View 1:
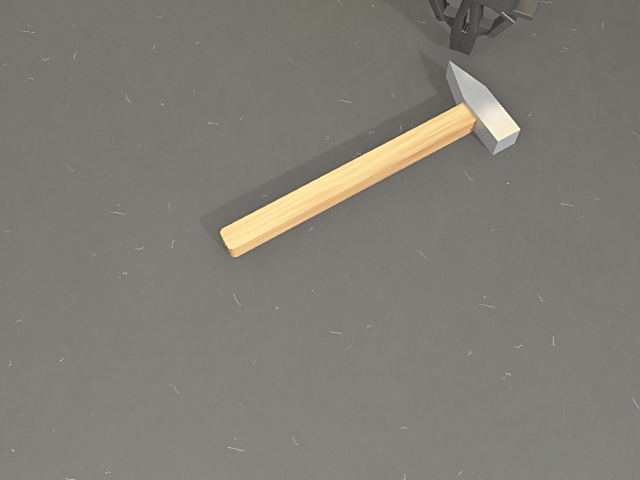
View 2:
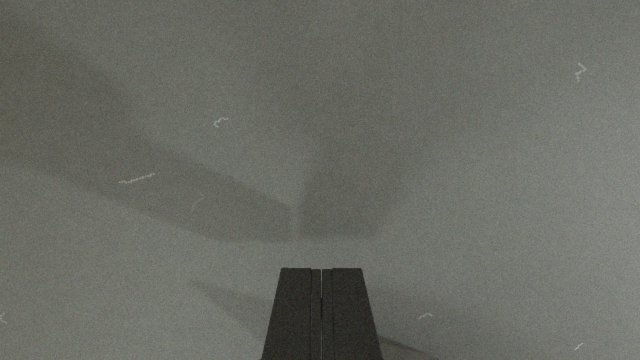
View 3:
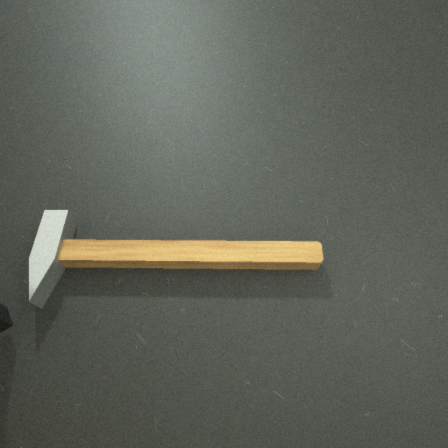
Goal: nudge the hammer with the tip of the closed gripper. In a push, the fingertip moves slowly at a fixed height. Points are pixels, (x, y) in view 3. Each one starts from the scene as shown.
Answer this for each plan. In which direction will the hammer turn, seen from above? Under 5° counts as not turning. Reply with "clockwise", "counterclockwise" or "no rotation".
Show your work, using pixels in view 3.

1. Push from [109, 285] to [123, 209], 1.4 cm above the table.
Center of mass: [72, 249]
Looking along the push, its line passes 4.2 cm right of the center of mass.
Pushing on the right turns it counterclockwise.
Answer: counterclockwise

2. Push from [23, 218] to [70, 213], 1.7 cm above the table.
Center of mass: [72, 249]
Looking along the push, its line passes 3.7 cm left of the center of mass.
Pushing on the left turns it clockwise.
Answer: clockwise

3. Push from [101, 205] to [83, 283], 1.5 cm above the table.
Center of mass: [72, 249]
Looking along the push, its line passes 1.9 cm left of the center of mass.
Pushing on the left turns it clockwise.
Answer: clockwise

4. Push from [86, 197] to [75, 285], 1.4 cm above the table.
Center of mass: [72, 249]
Looking along the push, its line passes 0.9 cm left of the center of mass.
Pushing on the left turns it clockwise.
Answer: clockwise

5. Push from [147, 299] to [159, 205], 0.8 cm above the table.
Center of mass: [72, 249]
Looking along the push, its line passes 7.5 cm right of the center of mass.
Pushing on the right turns it counterclockwise.
Answer: counterclockwise

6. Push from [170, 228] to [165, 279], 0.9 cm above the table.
Center of mass: [72, 249]
Looking along the push, its line passes 8.9 cm left of the center of mass.
Pushing on the left turns it clockwise.
Answer: clockwise

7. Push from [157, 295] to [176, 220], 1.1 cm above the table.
Center of mass: [72, 249]
Looking along the push, its line passes 8.9 cm right of the center of mass.
Pushing on the right turns it counterclockwise.
Answer: counterclockwise

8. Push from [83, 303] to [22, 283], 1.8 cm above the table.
Center of mass: [72, 249]
Looking along the push, its line passes 4.3 cm left of the center of mass.
Pushing on the left turns it clockwise.
Answer: clockwise
